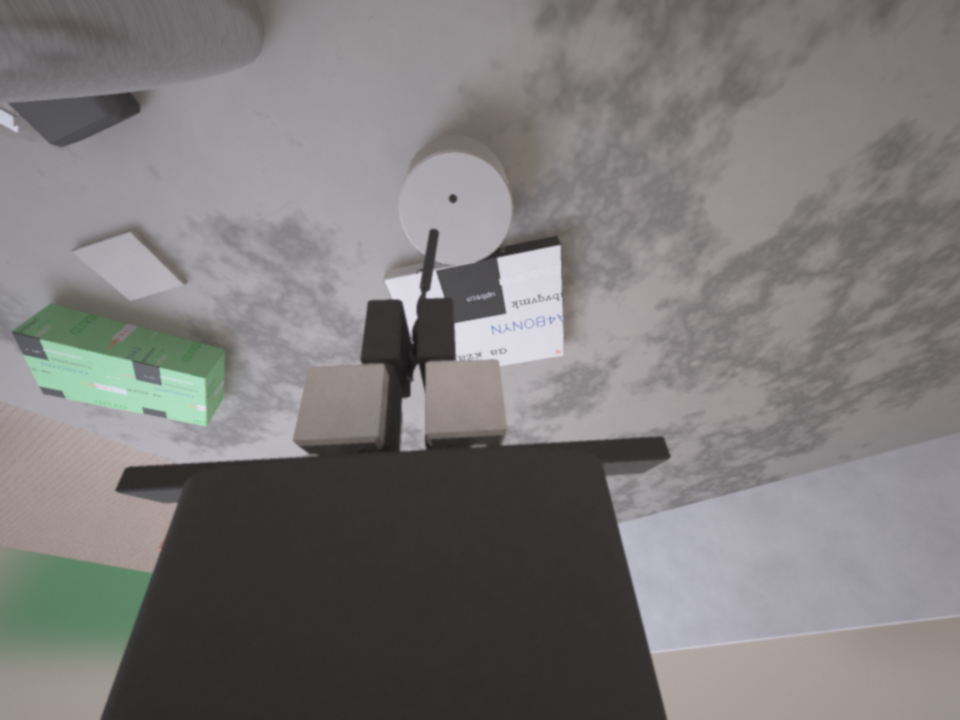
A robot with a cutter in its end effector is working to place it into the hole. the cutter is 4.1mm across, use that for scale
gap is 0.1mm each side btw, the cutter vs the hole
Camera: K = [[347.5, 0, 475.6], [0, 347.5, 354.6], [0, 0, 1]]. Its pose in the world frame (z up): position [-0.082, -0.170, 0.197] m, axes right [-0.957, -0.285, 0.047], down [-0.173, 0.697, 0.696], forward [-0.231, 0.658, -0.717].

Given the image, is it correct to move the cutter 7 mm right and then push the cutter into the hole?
Not yet. Tilt the cutter's tail end 4° right and 19° to the near side, pivoting on its leading end. Then make that move, and guide it straight in.

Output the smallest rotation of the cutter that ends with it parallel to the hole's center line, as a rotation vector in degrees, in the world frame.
[19, -1, 0]

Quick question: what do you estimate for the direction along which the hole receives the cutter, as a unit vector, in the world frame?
[0.00, 0.00, -1.00]

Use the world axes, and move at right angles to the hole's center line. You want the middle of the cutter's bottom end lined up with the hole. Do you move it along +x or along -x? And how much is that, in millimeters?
7 mm -x
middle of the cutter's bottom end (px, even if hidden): (434, 231)
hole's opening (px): (453, 198)
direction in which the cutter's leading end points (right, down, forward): [0.06, -0.88, 0.47]
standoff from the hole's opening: 37 mm
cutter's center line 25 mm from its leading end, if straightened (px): (431, 263)
